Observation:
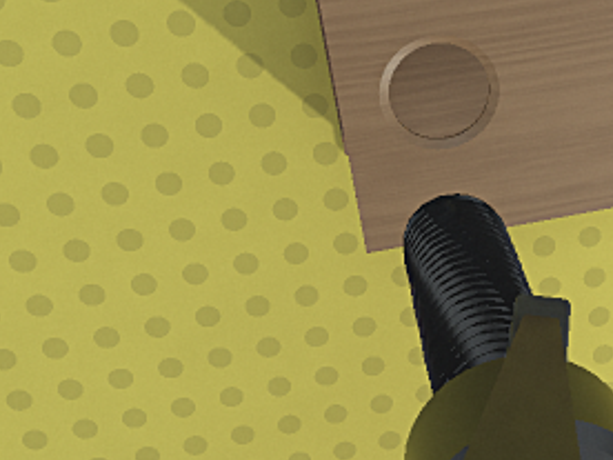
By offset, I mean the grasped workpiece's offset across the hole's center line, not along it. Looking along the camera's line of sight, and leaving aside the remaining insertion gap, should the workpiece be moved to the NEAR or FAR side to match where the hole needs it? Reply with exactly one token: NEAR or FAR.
NEAR

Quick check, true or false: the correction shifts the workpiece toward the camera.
True

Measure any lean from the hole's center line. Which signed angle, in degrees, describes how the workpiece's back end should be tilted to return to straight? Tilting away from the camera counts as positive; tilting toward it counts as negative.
+5°

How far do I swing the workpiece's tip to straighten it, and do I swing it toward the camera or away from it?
5°, toward the camera

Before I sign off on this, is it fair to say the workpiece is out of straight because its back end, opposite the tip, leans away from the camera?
No

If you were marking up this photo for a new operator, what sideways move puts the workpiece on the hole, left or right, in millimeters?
Right, 7.6 mm
